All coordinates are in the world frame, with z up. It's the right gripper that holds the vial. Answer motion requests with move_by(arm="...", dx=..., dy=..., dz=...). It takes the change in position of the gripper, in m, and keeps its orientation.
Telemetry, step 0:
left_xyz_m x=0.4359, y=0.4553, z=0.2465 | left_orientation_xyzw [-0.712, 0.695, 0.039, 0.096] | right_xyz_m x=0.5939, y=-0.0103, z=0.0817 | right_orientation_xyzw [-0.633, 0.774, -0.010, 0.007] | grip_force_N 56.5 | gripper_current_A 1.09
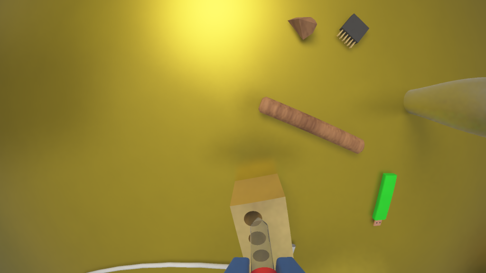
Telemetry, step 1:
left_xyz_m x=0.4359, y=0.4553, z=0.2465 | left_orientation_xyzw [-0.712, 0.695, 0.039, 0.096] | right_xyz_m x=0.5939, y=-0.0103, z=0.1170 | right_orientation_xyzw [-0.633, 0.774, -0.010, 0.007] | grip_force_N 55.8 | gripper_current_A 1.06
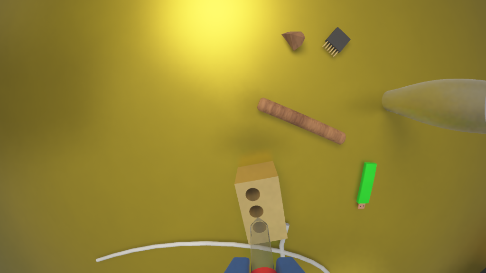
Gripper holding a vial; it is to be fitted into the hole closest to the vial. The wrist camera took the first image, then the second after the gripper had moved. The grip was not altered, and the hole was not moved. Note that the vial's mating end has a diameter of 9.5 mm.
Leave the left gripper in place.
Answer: move_by(arm="left", dx=0.0000, dy=0.0000, dz=0.0000)
